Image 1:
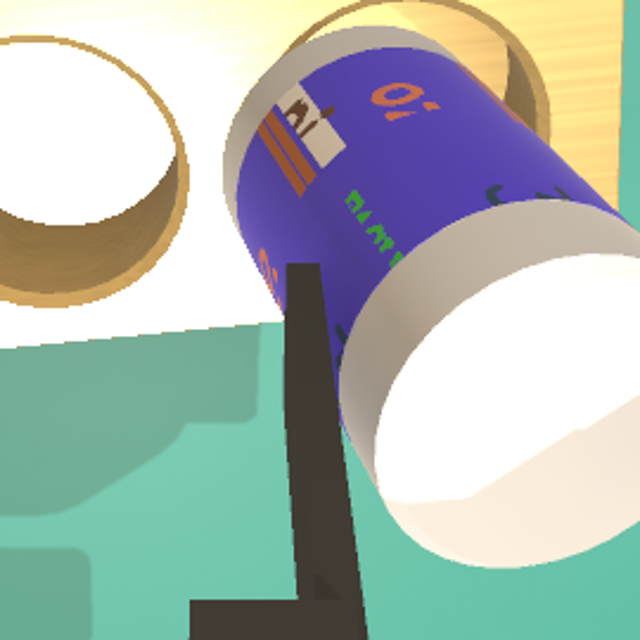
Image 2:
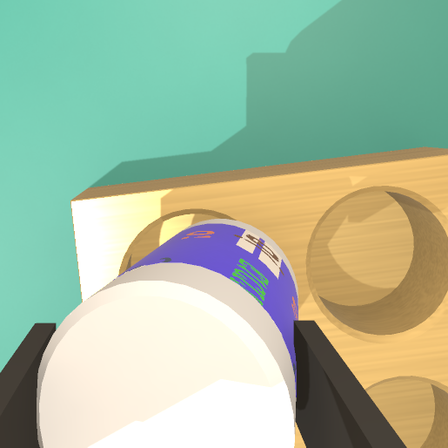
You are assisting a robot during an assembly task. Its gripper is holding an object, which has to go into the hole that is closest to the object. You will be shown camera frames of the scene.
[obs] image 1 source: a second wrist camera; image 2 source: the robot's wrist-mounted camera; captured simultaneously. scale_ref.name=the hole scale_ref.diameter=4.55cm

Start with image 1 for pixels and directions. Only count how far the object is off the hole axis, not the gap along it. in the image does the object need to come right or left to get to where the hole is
right
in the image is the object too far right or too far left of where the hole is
too far left
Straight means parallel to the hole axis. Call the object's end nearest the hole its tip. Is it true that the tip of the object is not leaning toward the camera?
No
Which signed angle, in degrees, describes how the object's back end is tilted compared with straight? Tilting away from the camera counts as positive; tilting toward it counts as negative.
+5°
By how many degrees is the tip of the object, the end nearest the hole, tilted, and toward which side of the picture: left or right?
12° to the left
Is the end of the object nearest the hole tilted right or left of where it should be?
left
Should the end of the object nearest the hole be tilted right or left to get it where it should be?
right
